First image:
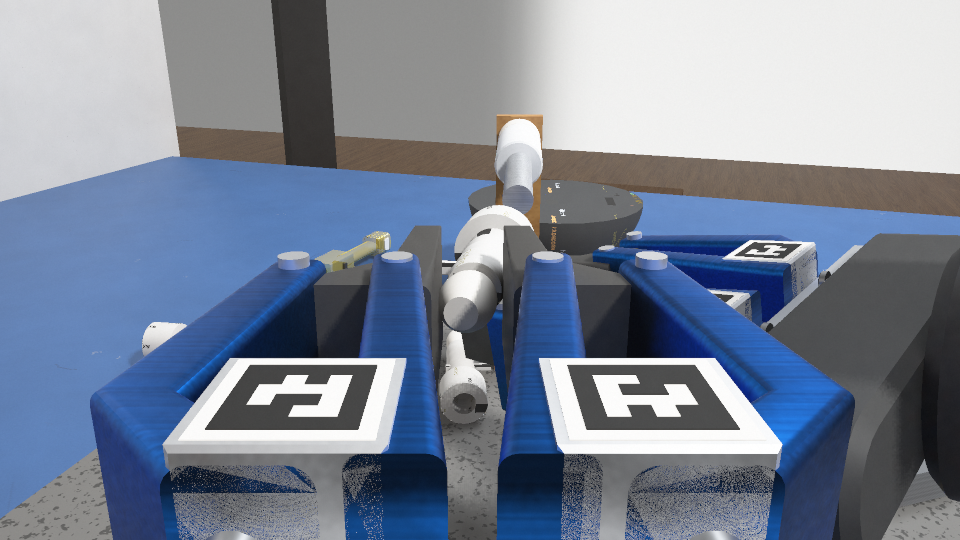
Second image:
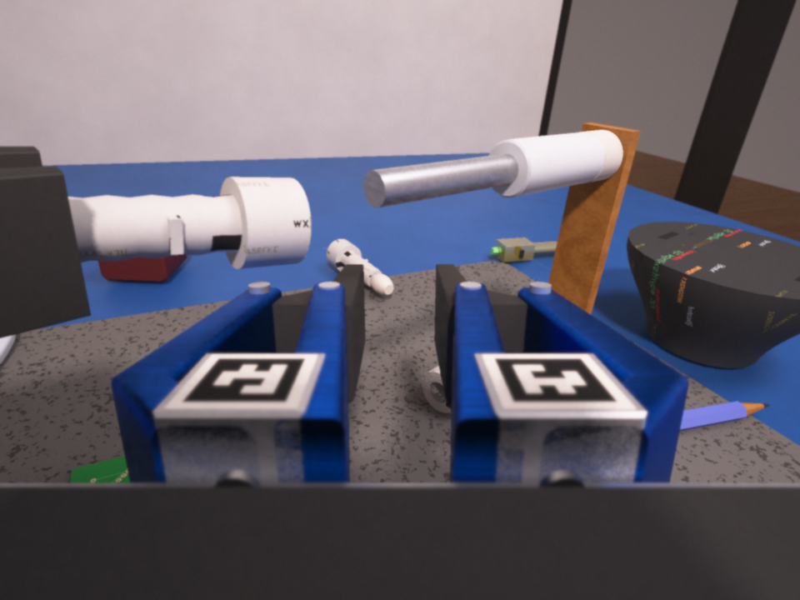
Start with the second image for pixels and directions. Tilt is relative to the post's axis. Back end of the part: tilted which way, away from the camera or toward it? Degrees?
Away from the camera, 2°

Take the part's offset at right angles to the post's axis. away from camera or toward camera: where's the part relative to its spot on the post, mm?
away from camera, 6 mm

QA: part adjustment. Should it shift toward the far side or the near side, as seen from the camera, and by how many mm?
Near side, 6 mm

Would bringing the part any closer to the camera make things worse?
No

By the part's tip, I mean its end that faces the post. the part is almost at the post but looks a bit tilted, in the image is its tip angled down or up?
its tip is angled down.

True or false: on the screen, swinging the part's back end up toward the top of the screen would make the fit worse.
True

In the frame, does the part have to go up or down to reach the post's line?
It has to go up in the frame.

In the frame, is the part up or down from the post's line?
It's down from the line in the frame.

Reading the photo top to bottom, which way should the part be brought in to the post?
Toward the top
